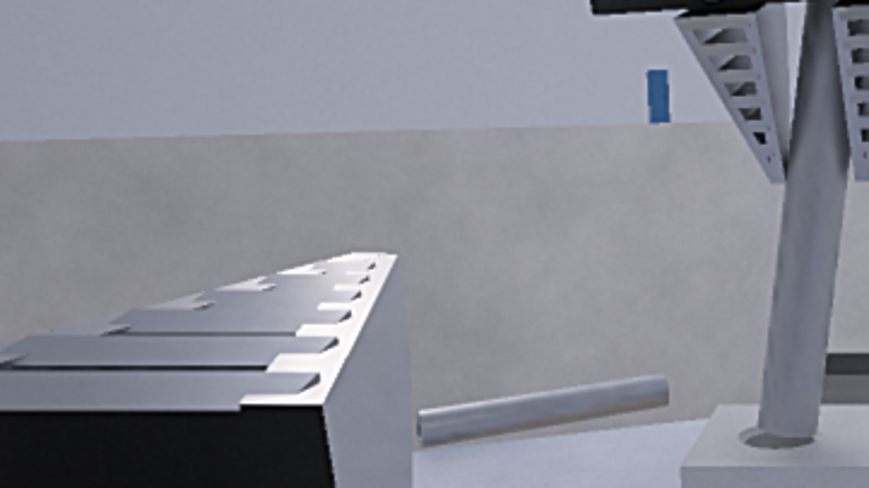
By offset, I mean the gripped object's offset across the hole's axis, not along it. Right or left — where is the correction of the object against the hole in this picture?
Left
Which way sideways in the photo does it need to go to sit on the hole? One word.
left
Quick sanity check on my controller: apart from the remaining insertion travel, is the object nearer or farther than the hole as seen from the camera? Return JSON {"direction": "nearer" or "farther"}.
{"direction": "nearer"}
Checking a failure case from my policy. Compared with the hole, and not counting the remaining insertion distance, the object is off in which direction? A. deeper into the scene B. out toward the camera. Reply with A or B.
B
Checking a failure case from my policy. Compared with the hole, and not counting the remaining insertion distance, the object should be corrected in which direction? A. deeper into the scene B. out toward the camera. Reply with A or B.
A
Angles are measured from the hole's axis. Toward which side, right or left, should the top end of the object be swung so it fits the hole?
left
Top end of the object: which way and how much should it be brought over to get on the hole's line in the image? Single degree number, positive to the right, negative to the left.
-8°
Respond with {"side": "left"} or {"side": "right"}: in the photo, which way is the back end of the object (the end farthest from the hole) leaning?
{"side": "right"}
